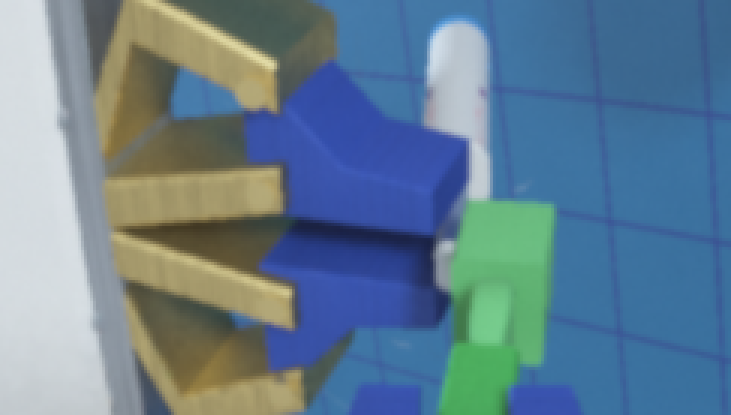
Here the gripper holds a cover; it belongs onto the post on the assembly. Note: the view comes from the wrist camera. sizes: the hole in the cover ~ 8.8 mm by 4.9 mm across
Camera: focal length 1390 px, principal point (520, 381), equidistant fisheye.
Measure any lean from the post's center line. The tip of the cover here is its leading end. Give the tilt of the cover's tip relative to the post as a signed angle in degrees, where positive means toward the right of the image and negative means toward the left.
+7°
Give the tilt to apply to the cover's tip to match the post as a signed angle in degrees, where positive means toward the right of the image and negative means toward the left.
-7°
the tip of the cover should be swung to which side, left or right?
left
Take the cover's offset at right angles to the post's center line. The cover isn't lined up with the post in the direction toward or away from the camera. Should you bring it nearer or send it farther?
Farther
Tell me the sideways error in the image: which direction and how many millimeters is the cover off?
Right, 7.7 mm
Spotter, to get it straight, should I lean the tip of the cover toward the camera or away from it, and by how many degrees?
Away from the camera, 4°
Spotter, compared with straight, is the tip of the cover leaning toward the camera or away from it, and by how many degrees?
Toward the camera, 4°
